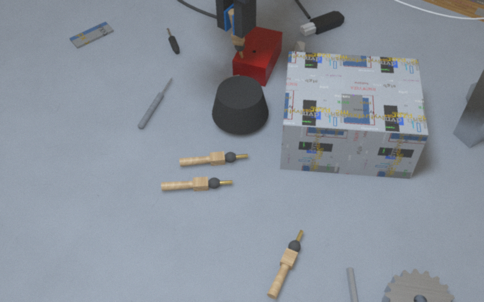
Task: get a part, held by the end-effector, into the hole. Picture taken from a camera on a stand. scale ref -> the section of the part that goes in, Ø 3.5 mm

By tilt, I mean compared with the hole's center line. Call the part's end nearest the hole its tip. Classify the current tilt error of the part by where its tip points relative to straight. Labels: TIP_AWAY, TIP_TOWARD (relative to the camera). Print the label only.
TIP_AWAY

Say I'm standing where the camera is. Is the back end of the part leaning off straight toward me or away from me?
Toward

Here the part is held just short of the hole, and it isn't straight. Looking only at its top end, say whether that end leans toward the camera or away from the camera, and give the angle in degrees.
Toward the camera, 8°

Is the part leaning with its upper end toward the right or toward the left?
Its upper end is leaning toward the left.

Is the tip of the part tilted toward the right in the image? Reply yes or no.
yes

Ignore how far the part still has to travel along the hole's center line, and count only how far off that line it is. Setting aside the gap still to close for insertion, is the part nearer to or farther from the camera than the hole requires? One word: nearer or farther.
nearer

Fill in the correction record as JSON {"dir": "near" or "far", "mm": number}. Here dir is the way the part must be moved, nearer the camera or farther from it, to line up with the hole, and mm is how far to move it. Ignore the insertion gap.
{"dir": "far", "mm": 14.3}

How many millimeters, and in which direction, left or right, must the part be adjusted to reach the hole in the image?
12.8 mm, right

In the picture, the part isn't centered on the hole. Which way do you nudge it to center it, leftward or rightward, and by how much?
Rightward, 12.8 mm

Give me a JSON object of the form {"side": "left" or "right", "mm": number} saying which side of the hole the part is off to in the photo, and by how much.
{"side": "left", "mm": 12.8}
